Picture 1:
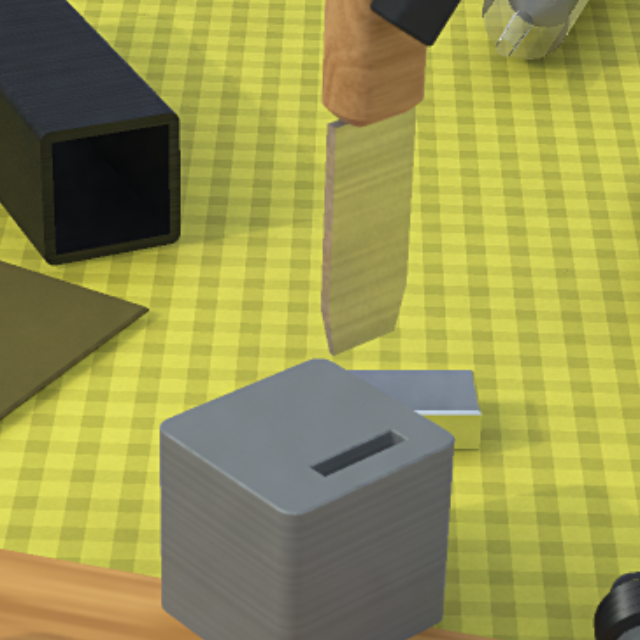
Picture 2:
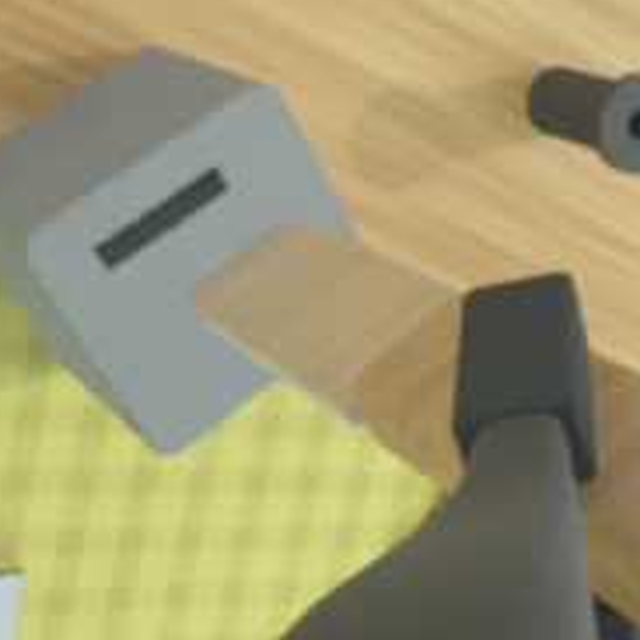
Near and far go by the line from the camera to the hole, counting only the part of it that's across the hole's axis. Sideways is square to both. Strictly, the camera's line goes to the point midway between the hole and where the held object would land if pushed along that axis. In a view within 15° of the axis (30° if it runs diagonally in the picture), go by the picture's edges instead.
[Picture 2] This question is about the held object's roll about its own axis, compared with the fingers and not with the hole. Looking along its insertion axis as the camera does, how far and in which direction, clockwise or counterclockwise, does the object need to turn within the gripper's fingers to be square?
It needs to turn 11° clockwise in the fingers.

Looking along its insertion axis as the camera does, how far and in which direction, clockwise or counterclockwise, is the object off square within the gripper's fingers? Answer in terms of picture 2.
It's 11° counterclockwise off square in the fingers.

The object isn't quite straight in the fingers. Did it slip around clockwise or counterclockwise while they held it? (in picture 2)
It slipped around counterclockwise, 11 degrees.
